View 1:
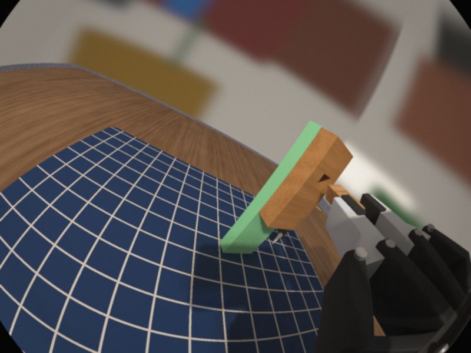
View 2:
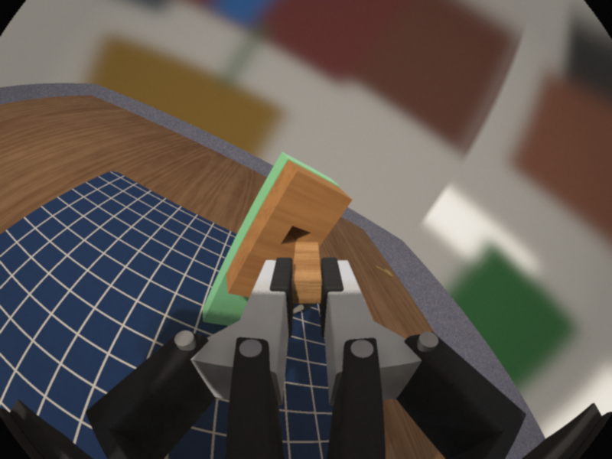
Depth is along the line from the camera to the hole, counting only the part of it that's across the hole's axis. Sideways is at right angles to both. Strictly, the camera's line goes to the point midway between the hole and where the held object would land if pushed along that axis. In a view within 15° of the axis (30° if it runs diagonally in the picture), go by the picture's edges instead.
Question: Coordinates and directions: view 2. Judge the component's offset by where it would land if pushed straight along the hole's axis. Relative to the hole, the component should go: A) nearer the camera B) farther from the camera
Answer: A
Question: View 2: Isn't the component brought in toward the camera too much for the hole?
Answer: No
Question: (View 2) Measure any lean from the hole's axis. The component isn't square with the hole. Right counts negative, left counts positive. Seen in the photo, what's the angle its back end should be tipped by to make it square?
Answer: -13°
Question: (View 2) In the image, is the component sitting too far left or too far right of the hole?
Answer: Right
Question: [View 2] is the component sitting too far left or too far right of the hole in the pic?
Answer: too far right
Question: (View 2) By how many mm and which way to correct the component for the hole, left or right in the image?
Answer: 1.7 mm left
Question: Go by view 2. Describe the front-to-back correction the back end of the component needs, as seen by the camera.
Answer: Leaning away from the camera
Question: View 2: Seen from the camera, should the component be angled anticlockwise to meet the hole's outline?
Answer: No
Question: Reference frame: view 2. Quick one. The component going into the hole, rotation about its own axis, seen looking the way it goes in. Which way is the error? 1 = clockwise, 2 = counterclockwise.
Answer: 2
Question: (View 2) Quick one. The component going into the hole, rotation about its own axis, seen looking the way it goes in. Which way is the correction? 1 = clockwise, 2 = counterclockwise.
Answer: 1
